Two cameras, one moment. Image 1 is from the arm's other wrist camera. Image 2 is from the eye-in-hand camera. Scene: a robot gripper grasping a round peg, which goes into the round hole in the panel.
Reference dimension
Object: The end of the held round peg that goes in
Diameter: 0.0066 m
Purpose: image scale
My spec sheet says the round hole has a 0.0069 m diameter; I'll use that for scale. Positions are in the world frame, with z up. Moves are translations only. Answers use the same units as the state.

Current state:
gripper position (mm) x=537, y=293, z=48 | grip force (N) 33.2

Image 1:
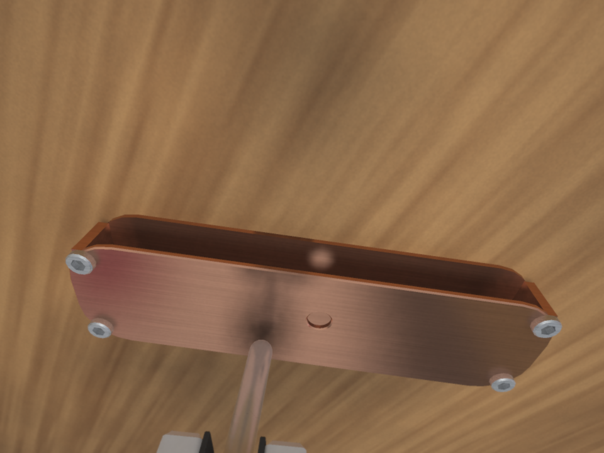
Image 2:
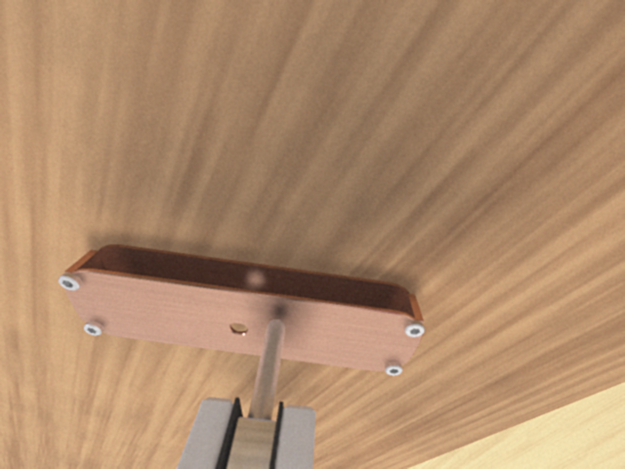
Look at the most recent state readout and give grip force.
33.2 N

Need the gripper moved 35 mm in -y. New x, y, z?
x=537, y=258, z=48

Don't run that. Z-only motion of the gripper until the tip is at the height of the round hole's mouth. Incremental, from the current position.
x=0, y=0, z=-2
